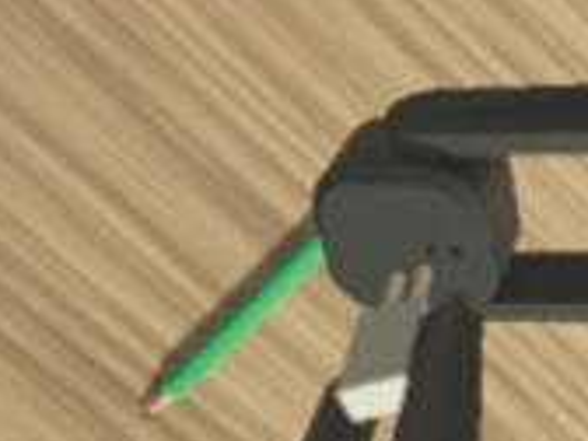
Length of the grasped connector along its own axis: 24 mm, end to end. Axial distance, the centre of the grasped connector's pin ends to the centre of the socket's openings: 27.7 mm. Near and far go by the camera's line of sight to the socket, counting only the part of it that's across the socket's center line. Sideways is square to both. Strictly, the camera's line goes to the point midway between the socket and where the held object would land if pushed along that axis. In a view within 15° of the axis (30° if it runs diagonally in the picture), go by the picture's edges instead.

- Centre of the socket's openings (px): [442, 251]
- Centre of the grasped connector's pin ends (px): [411, 273]
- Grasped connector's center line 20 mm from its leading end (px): [384, 376]
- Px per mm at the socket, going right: 7.2
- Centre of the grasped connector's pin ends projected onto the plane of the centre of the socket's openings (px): [474, 157]
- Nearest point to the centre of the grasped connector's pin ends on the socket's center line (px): [378, 371]
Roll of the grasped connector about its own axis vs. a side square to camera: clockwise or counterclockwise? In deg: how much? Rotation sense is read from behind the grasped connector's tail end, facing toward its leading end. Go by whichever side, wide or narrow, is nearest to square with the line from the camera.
Unclear from this view: somewhere between 9.0 deg counterclockwise and 42.0 deg counterclockwise. A closer look or another angle would help.
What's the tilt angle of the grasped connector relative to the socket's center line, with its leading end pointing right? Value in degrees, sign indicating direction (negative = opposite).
-7.9
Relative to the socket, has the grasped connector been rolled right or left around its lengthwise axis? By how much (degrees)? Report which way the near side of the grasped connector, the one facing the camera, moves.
Hard to tell from this view: somewhere between 37.0 deg left and 4.0 deg left. A closer look or another angle would help.
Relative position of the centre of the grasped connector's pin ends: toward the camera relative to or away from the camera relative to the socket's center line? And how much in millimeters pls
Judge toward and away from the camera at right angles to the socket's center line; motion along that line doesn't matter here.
Toward, 16.9 mm
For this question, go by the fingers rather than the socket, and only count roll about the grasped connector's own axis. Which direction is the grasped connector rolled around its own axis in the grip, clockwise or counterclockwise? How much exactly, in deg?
Can't tell exactly from this view: probably between 45.0 deg clockwise and 12.0 deg clockwise. A closer look or another angle would help.
